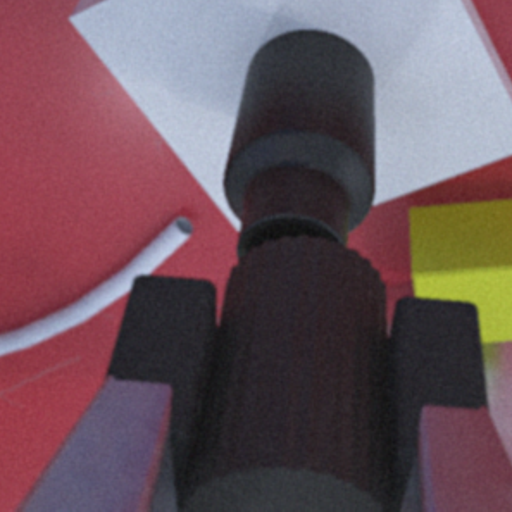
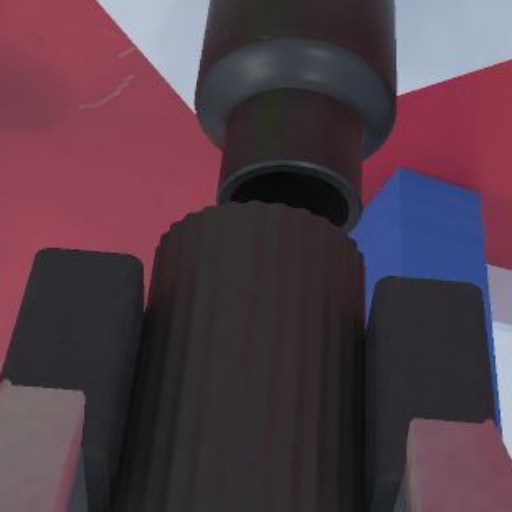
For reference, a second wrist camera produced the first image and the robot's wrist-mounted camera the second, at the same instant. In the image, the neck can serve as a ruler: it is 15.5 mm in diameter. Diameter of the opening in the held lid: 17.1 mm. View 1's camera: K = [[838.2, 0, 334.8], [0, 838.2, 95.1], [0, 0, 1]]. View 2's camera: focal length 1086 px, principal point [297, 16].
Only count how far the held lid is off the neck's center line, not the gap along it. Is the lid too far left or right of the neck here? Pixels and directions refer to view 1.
right

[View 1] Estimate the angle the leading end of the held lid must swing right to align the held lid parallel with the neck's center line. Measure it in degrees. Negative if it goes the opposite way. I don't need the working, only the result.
0

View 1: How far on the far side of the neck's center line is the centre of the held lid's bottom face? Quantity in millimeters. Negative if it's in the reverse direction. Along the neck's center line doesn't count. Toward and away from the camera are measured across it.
0
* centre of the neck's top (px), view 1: [291, 256]
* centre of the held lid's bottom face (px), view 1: [306, 294]
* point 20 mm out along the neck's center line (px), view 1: [277, 378]
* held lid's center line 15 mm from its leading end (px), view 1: [297, 392]
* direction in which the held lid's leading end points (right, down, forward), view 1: [0.04, -0.57, 0.82]
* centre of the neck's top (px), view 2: [288, 209]
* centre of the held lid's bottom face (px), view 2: [260, 265]
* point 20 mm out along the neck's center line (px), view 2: [276, 386]
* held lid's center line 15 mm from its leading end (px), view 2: [247, 406]
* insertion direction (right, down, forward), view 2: [0.05, -0.68, 0.73]
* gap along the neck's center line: 7 mm
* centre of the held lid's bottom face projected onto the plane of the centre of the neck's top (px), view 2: [265, 209]
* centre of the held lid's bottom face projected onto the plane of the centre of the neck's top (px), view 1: [309, 256]
